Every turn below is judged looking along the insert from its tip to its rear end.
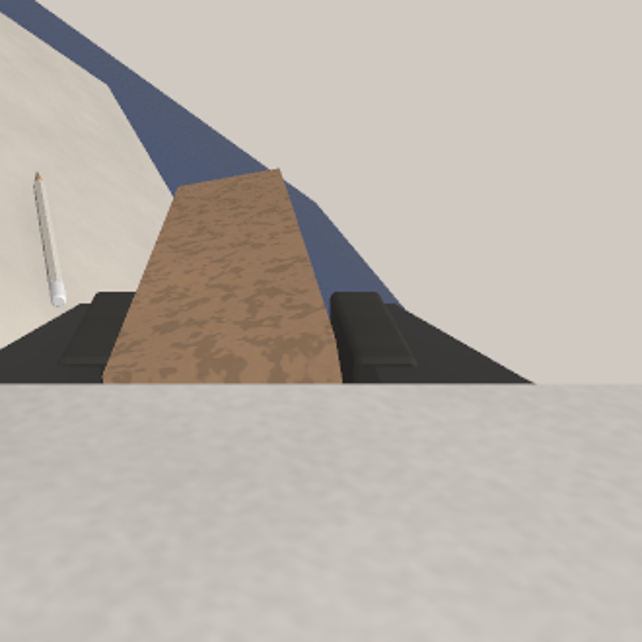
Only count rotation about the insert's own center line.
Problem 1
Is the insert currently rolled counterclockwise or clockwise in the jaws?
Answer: Clockwise
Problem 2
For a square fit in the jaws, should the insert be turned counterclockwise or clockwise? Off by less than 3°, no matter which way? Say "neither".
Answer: Counterclockwise
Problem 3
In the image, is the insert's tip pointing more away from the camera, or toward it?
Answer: Away
